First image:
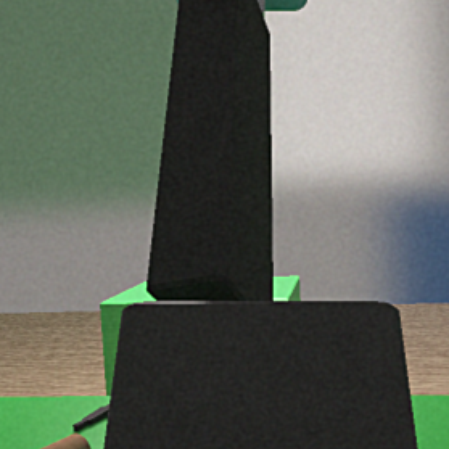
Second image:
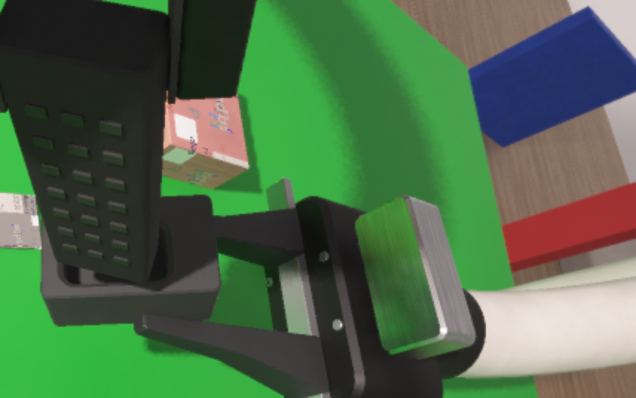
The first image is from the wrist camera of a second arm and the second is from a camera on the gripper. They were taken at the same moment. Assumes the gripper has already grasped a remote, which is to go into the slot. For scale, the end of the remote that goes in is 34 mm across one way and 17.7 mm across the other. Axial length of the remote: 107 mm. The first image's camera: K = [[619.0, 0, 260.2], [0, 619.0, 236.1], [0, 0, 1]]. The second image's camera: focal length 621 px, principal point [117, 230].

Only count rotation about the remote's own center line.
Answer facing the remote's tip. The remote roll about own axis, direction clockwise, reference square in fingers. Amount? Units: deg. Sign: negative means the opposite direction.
-18
